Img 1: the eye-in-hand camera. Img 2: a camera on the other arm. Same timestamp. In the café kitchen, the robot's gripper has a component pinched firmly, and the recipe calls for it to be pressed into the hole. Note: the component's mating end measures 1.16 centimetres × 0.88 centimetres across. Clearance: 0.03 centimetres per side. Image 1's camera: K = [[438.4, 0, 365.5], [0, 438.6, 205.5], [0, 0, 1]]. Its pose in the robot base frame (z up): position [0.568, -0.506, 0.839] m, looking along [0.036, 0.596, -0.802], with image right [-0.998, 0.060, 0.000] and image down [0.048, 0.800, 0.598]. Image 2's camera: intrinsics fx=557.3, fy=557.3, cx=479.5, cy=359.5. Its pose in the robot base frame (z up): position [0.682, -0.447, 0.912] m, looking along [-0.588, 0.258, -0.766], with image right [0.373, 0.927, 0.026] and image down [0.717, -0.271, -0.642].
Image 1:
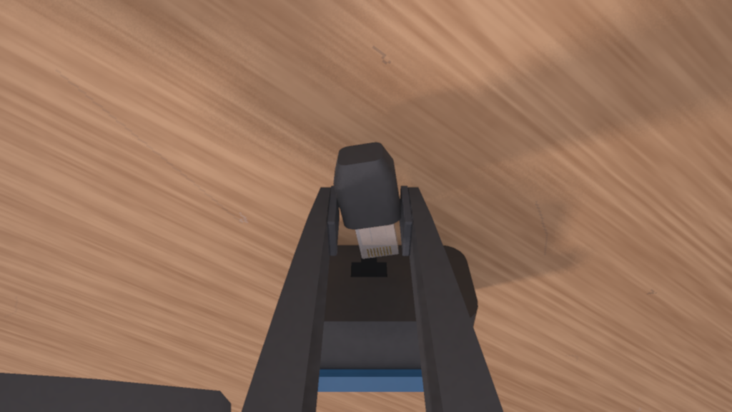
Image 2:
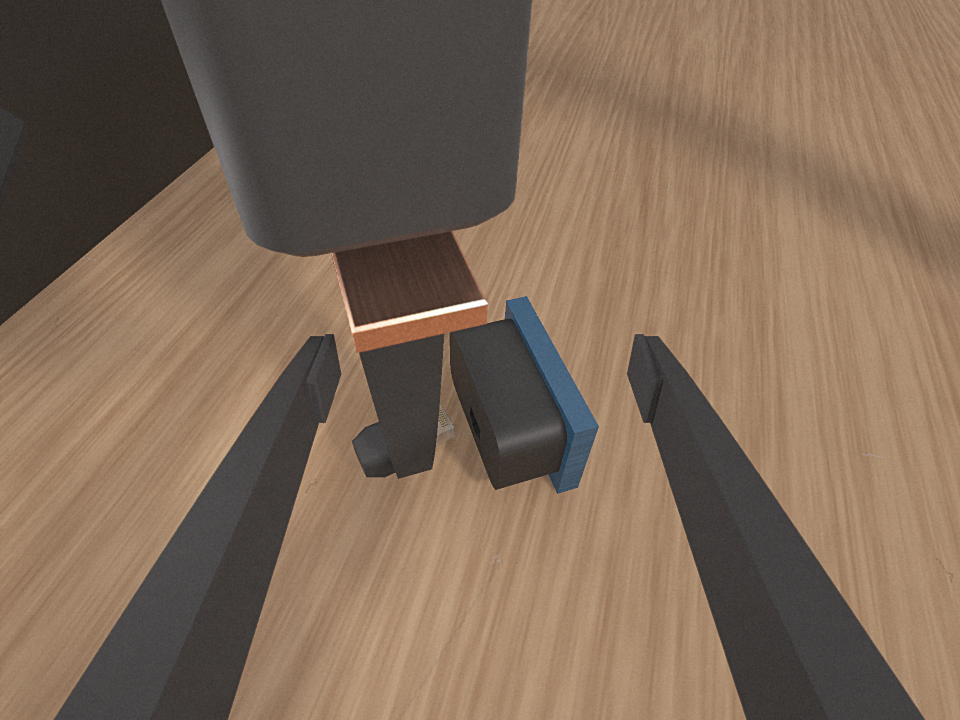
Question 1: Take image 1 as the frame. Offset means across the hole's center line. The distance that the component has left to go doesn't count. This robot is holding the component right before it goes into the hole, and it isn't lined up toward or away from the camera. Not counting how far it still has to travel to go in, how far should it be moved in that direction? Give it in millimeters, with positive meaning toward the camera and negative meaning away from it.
-0.9 mm
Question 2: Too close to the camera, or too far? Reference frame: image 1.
Too close.
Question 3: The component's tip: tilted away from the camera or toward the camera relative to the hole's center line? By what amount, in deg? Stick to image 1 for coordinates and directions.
0°
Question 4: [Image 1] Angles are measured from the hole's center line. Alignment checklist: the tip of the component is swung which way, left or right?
right
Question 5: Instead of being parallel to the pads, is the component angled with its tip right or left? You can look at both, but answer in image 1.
Right
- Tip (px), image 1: [380, 249]
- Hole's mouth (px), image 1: [369, 269]
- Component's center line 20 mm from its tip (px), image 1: [369, 199]
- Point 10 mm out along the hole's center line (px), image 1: [369, 247]
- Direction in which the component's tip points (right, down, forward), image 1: [0.17, 0.80, 0.58]
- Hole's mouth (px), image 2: [475, 423]
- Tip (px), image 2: [448, 420]
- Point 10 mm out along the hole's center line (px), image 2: [450, 429]
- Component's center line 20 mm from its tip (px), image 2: [399, 441]
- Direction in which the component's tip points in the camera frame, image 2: [0.88, -0.36, 0.32]
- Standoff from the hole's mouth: 9.7 mm
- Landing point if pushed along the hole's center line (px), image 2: [472, 414]
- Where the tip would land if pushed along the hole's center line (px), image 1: [379, 271]
